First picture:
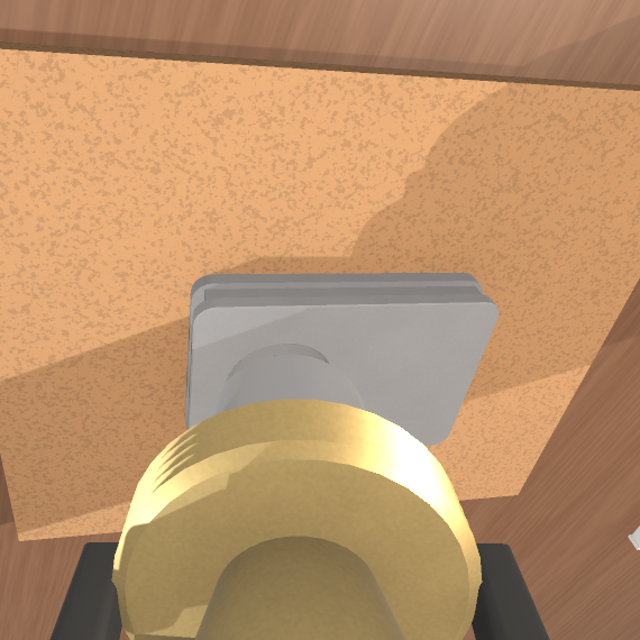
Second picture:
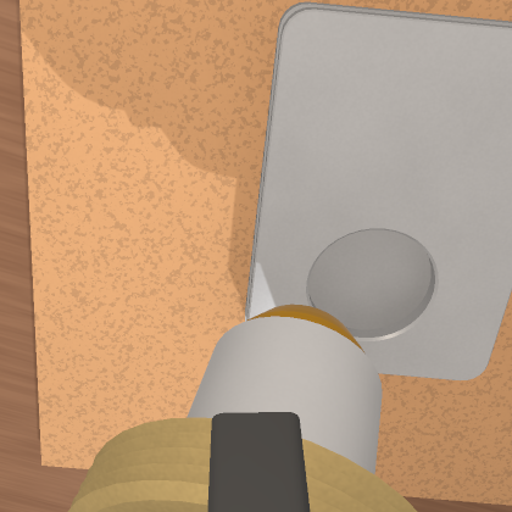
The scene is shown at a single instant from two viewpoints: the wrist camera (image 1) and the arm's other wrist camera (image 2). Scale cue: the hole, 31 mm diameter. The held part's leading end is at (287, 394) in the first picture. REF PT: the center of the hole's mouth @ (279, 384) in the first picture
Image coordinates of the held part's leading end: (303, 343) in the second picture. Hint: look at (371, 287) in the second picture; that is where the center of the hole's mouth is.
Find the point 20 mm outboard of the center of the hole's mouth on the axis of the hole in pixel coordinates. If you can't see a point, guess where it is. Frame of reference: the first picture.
(292, 440)

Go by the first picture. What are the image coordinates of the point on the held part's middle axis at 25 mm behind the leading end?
(290, 465)

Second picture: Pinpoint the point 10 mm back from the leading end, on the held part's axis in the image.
(294, 378)

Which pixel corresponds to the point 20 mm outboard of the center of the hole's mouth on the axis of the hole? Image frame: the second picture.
(389, 336)

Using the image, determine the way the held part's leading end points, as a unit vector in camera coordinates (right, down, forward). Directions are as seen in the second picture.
[0.27, -0.54, 0.80]

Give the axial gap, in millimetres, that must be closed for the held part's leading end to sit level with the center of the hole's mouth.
20.3 mm

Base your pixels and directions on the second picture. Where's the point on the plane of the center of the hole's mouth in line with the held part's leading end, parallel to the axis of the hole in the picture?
(296, 293)

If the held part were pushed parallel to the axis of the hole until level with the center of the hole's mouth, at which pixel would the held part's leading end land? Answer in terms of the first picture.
(273, 338)

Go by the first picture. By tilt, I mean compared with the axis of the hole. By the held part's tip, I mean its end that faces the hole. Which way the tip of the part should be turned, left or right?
It should be turned to the left.

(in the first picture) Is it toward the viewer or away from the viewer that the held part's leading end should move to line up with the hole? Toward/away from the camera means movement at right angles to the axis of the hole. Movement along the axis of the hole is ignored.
Away

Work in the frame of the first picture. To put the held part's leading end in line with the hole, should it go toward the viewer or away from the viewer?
Away

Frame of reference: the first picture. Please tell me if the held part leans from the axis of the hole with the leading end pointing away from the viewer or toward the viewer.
Away

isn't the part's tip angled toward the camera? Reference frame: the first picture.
no

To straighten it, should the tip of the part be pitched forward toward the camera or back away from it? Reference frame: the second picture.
The tip should be pitched back away from the camera.

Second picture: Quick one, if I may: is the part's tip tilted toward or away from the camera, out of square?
Toward
